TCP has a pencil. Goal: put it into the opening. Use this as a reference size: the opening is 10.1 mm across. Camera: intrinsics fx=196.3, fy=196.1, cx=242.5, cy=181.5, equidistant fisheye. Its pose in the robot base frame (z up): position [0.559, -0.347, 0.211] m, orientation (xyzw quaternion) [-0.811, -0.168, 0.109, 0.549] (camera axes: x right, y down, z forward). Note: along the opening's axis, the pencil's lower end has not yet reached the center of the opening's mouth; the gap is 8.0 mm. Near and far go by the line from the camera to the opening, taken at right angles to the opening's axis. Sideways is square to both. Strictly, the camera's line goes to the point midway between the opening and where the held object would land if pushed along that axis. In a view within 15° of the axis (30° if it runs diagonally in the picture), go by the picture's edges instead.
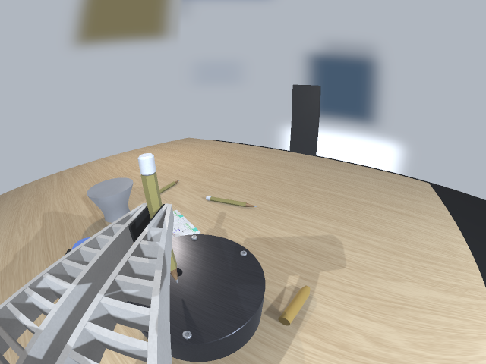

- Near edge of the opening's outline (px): x=178, y=276
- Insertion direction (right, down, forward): [-0.01, 0.93, 0.37]
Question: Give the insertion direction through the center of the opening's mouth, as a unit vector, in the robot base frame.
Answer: [0.00, 0.00, -1.00]
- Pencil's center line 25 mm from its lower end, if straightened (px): x=170, y=260
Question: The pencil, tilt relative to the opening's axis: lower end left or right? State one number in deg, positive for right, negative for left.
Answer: 0.8
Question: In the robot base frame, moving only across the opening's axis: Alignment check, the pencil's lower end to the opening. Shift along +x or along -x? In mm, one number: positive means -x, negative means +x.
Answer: 13
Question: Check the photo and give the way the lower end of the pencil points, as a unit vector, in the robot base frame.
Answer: [-0.03, 0.04, -1.00]
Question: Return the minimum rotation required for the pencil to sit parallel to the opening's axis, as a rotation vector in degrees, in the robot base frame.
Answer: [-2, -2, 0]
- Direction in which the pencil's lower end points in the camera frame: [-0.02, 0.91, 0.42]
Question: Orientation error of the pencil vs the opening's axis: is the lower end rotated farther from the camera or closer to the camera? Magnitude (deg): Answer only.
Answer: 2.8 deg farther
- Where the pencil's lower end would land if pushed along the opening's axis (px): x=179, y=288
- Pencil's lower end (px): x=177, y=282
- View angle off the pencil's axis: 38.2 deg
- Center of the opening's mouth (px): x=177, y=272
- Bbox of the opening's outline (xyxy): [171, 268, 182, 276]
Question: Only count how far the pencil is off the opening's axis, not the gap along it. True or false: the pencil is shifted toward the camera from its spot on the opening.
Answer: True
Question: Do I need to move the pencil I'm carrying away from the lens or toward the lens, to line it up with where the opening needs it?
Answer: I need to move it away from the lens.
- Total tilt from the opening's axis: 2.9 deg
